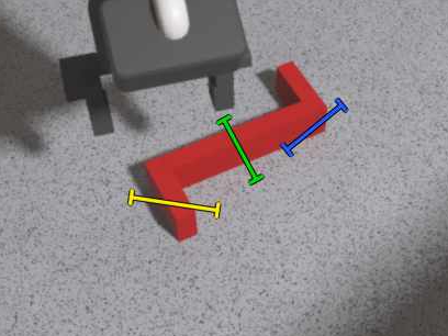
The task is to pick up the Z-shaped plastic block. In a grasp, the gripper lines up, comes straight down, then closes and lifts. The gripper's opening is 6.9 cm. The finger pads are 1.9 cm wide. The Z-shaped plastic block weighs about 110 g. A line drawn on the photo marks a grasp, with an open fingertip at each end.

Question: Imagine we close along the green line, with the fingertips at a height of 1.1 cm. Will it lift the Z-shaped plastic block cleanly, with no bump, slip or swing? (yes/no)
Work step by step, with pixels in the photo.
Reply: Open fingertips: [223, 119] and [256, 179]
Way in: clear.
The fingers overlap it by 2.0 cm from their tips.
Width at the pads: 1.6 cm
Once gripped, the pads press on it head-on.
Weight: about 110 g
Center of mass: [239, 146], 0.1 cm horizontally from the middle of where it's gripped
The pads can hold that.
Answer: yes
